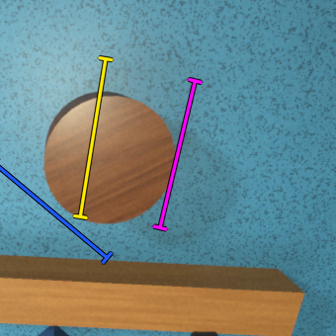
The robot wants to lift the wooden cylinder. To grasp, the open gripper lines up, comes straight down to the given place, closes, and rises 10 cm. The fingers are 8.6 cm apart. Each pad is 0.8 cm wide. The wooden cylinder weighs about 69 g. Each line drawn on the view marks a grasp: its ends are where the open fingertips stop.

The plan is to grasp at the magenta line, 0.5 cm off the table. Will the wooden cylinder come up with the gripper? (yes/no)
no
